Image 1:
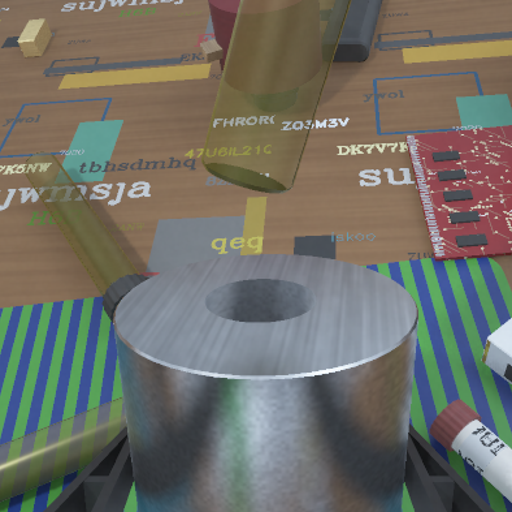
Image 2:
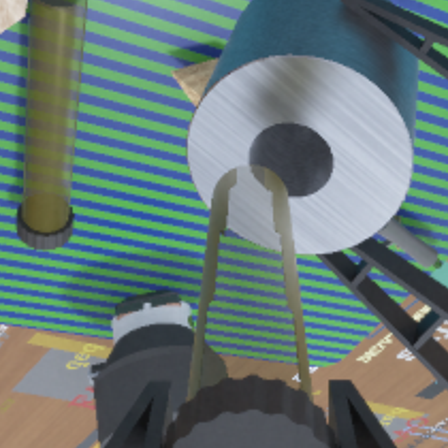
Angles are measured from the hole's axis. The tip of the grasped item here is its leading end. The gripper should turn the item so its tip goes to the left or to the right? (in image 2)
So the tip goes to the right.

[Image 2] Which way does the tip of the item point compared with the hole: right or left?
Left

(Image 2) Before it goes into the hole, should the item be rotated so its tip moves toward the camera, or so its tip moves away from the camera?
It should be rotated so its tip moves toward the camera.

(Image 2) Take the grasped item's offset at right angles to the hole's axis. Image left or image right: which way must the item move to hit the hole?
Image right
